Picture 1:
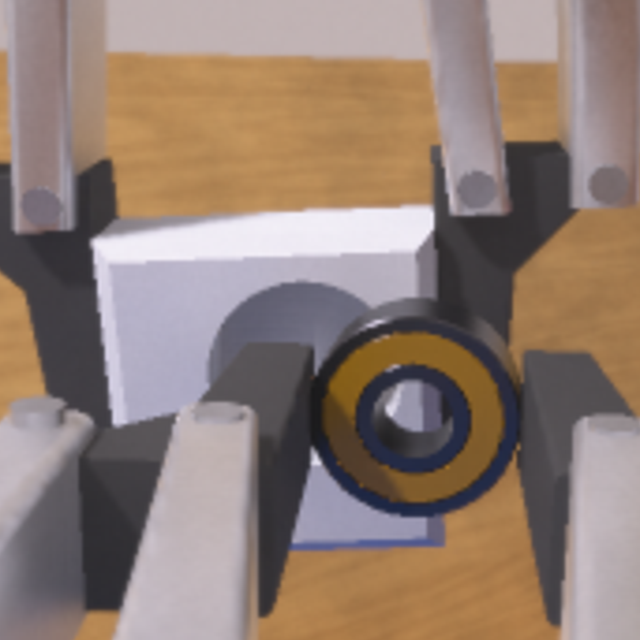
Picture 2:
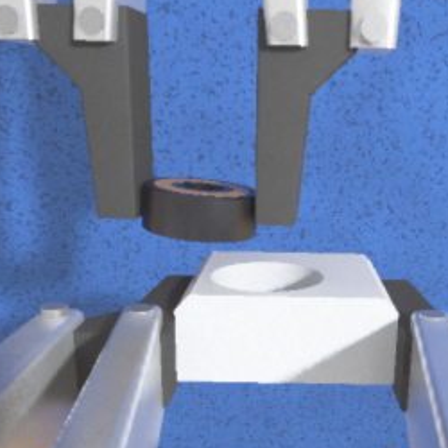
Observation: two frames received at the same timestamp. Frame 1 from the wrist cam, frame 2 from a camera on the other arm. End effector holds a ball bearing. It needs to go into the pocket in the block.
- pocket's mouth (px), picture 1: (305, 375)
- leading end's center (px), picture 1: (420, 395)
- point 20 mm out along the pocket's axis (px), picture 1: (289, 434)
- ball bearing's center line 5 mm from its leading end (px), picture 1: (416, 409)
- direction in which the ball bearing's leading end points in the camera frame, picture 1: [0.11, -0.29, 0.95]
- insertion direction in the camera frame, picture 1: [0.01, -0.30, 0.95]
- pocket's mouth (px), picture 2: (267, 275)
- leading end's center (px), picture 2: (199, 228)
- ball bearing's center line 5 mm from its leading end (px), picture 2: (201, 204)
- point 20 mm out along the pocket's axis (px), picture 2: (268, 177)
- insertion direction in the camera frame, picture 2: [-0.02, 0.96, 0.27]
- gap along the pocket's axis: 9.6 mm
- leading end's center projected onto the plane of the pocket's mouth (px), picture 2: (200, 274)
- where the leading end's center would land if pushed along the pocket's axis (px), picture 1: (419, 370)
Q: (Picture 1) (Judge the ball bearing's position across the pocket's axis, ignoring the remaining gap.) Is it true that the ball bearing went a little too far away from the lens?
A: No
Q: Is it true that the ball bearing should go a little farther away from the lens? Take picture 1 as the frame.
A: Yes
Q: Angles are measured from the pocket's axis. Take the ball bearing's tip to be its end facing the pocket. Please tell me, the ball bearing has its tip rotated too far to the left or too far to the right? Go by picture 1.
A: Too far to the right.
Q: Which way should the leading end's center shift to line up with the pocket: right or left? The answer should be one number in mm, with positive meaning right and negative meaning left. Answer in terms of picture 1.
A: -13.5
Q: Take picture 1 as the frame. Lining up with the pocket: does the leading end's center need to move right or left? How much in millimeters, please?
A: 13.5 mm left
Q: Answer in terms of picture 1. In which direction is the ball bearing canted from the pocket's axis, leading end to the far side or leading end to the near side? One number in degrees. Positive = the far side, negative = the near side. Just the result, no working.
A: 0
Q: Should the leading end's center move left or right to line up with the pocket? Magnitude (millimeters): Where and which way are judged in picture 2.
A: 13.7 mm right
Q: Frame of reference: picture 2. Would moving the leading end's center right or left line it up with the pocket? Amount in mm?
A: 13.7 mm right
